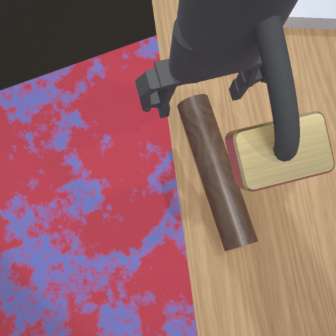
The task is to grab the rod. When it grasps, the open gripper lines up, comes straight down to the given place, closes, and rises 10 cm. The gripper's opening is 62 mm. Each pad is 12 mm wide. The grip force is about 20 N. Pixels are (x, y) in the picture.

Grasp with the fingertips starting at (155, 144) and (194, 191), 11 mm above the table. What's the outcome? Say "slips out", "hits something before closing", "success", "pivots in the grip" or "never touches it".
never touches it
